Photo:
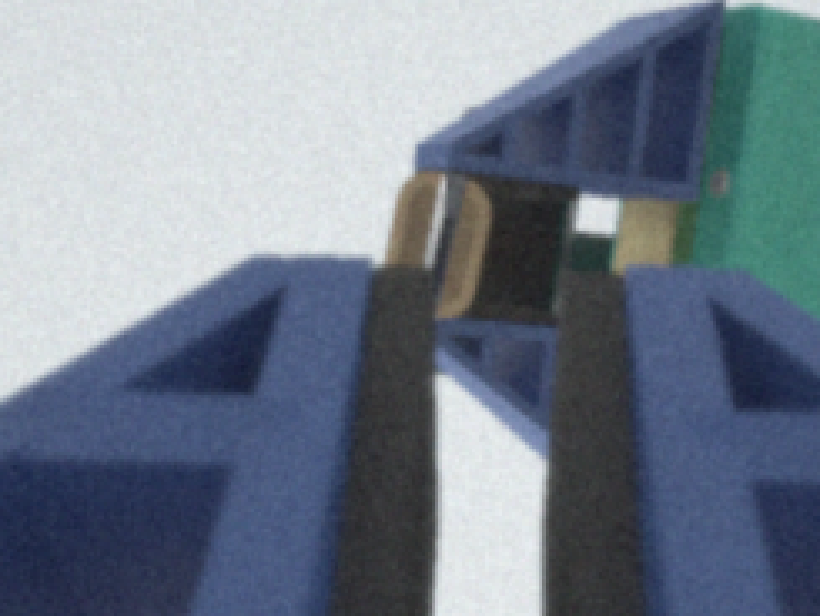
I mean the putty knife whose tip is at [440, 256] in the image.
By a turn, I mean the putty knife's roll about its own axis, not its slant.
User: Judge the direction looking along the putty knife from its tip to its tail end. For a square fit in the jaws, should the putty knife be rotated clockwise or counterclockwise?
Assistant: Counterclockwise
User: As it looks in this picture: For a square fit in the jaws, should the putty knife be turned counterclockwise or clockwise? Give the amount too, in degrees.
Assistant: 7° counterclockwise
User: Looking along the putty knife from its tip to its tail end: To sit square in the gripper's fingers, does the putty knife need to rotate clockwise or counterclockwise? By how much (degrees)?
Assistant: 7° counterclockwise
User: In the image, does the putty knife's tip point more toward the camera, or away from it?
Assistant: Toward
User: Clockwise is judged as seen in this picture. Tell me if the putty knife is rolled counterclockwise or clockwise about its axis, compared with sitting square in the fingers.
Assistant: Clockwise
